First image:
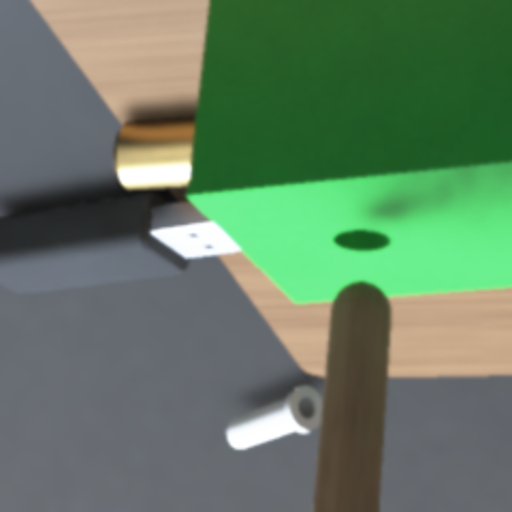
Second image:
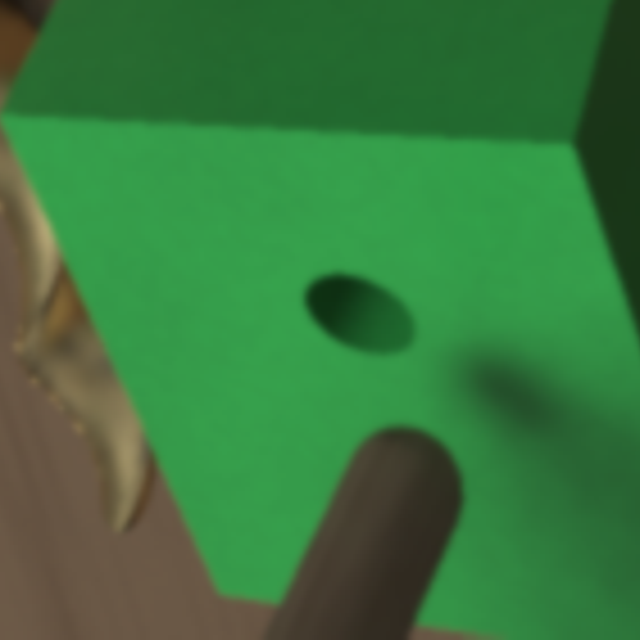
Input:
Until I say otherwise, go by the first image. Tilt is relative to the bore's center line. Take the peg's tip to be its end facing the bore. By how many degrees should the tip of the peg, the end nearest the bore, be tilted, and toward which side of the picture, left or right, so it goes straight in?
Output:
4° to the left

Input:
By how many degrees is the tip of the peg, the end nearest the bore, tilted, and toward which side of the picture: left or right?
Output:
4° to the right

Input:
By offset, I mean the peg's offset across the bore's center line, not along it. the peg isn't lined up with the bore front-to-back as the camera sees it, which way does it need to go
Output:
back, away from the camera

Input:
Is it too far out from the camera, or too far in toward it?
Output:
Too far in toward the camera, 4.7 mm.

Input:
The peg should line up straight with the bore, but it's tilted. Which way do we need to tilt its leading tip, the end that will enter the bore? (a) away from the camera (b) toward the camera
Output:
a

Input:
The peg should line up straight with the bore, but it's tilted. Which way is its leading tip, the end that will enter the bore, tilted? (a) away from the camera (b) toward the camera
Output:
b
